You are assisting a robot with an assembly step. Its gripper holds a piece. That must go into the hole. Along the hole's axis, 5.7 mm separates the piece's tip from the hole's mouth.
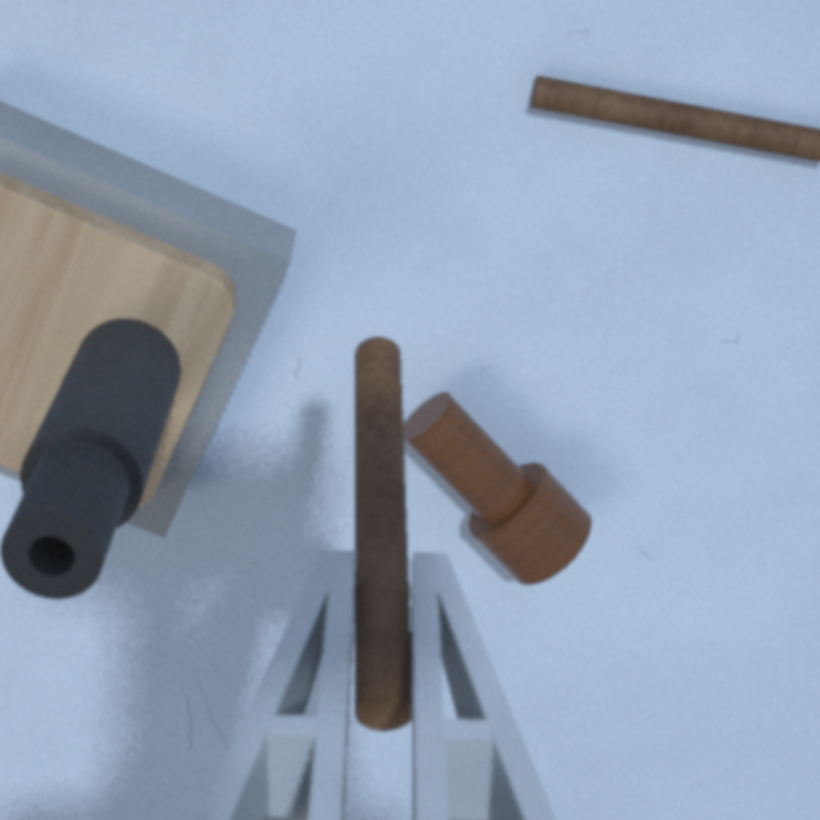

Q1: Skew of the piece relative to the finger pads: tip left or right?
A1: Left
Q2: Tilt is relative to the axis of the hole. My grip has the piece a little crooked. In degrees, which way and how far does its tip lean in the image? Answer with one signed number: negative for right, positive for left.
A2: 6°
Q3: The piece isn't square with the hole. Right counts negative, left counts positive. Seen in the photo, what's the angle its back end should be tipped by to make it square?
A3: 6°
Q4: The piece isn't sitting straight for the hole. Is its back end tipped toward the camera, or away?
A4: Away
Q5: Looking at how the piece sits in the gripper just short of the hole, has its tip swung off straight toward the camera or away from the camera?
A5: Its tip has swung 15° toward the camera.
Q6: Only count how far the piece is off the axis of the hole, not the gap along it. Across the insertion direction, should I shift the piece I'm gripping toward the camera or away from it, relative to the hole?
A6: I should shift it away from the camera.
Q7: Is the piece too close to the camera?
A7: Yes.
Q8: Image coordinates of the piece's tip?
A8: (377, 354)
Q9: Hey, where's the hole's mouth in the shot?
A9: (51, 556)
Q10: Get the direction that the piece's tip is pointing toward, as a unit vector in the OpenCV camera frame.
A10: [-0.01, -0.67, 0.74]
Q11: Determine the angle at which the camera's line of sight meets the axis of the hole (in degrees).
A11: 34°
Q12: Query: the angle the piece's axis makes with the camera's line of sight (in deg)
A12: 40°
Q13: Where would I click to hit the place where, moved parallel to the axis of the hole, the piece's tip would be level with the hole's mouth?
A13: (378, 334)
